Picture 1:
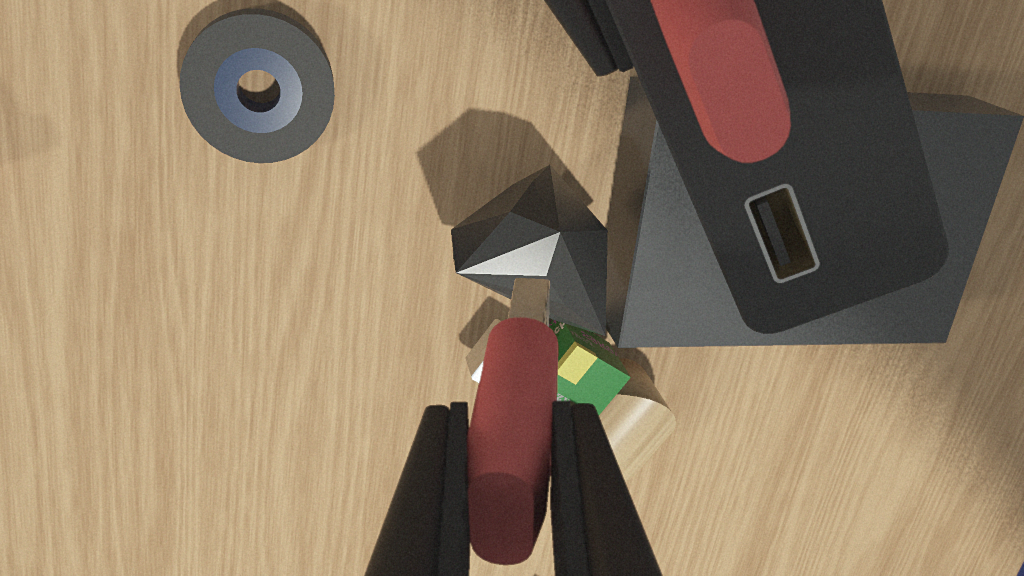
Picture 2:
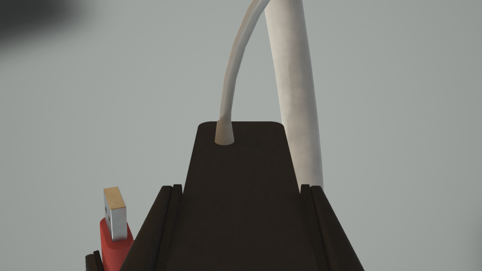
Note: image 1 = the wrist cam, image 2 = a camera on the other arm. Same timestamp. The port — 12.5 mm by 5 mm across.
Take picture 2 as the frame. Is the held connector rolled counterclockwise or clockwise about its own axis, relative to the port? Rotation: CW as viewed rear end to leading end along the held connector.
clockwise

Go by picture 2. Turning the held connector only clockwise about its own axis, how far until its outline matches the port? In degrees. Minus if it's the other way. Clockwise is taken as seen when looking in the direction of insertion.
-26

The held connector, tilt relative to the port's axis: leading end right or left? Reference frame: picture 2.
right

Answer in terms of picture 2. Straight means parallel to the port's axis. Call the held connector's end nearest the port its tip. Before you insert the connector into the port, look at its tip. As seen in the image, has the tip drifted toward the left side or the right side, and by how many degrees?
The right side, 5 degrees
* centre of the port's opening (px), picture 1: [782, 234]
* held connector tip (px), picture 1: [532, 315]
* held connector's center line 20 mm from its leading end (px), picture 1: [516, 418]
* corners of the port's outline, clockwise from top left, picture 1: [747, 202], [787, 186], [816, 266], [778, 280]
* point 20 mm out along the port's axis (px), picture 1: [824, 326]
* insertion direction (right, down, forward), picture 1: [0.04, -0.54, 0.84]
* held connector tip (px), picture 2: [114, 197]
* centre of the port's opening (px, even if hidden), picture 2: [225, 188]
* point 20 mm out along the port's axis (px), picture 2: [226, 240]
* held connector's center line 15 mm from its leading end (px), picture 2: [116, 237]
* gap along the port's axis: 1.3 mm
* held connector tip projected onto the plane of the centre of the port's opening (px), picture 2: [113, 193]
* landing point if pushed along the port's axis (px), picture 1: [532, 310]
